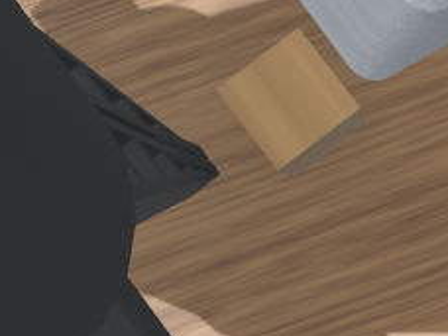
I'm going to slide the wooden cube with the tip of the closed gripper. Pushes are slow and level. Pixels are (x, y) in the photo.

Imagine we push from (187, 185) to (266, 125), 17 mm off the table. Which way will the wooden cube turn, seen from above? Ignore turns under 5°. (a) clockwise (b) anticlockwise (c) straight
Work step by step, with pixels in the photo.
In the photo, it goes mostly right.
The center of mass is at (296, 108).
The push's line passes through the center of mass.
Pushing right, through the center of mass, slides it with almost no turn.
Answer: c
